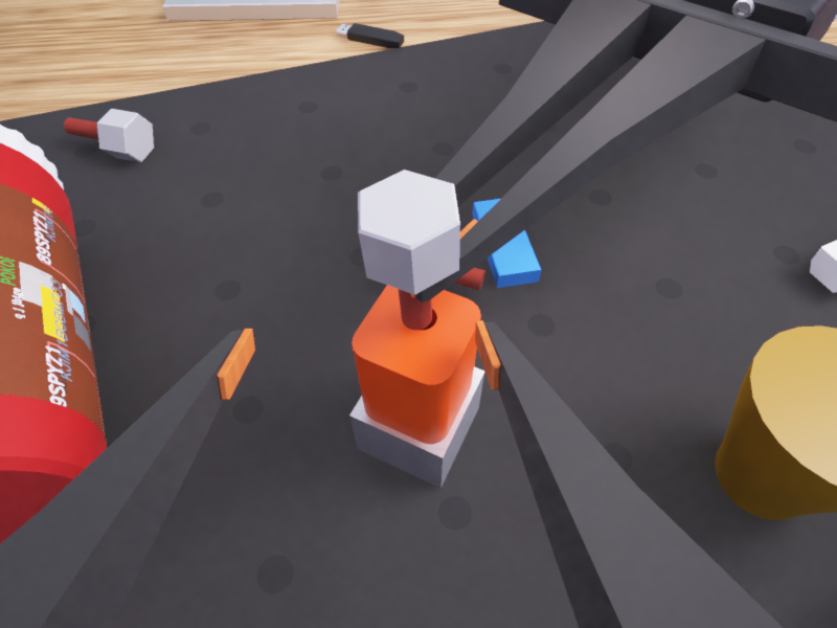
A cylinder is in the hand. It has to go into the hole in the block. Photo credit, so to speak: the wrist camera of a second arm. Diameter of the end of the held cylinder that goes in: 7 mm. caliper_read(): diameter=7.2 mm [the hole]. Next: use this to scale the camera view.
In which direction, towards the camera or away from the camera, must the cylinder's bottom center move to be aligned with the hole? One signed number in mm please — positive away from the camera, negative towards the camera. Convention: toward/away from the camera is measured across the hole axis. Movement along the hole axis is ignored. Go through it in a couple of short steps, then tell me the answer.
Bottom at [416, 317], hole at [421, 317]
Gap along the axis ≈ 1.3 mm
Pushed straight in, it lands at [416, 320]
Its miss has a component of 2.9 px towards the camera
Scale that way ≈ 3.52 px/mm
Offset = 2.9 / 3.52 = 0.8 mm
Final answer: 0.8
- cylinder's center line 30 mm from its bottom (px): [408, 224]
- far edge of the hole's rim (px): [421, 305]
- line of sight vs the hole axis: 36°
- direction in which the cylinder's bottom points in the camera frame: [0.05, 0.58, 0.81]
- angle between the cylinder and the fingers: 90°
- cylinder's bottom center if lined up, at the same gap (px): [421, 314]
